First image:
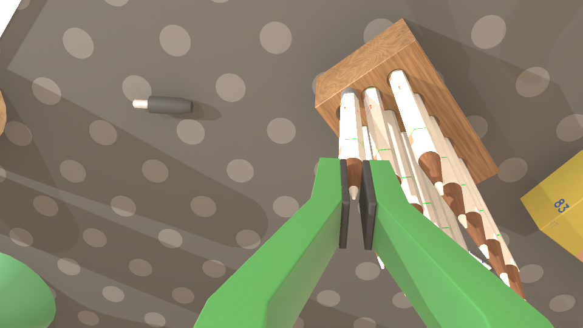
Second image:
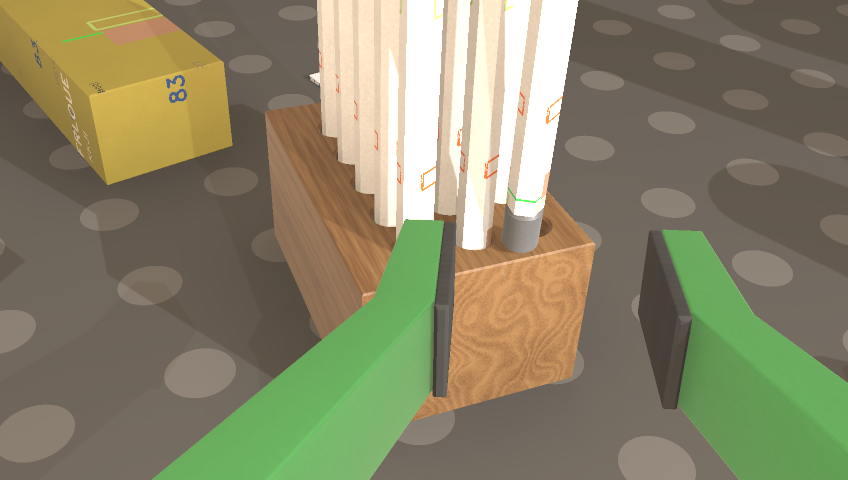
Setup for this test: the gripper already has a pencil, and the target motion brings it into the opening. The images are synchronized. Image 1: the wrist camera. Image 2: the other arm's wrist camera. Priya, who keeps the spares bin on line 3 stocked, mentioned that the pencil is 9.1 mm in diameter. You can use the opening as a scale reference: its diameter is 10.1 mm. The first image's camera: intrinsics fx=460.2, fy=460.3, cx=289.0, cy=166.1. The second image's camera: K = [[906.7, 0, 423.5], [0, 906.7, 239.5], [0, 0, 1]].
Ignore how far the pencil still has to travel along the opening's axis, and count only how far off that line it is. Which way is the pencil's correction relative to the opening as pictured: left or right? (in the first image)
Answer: Left
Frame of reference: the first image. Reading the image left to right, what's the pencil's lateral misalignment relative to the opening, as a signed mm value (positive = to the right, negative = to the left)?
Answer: +2.4 mm
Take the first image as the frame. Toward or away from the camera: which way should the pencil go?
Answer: Away from the camera
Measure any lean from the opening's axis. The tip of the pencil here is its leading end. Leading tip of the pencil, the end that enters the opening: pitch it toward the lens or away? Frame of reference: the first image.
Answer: Toward the lens
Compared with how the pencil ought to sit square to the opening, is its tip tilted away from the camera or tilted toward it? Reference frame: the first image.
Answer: Away from the camera
